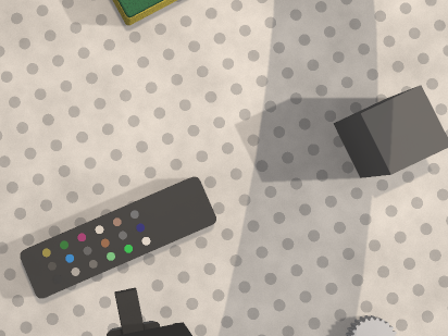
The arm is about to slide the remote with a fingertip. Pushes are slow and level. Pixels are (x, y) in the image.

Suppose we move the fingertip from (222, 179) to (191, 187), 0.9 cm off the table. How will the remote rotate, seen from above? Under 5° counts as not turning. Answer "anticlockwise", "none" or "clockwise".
none
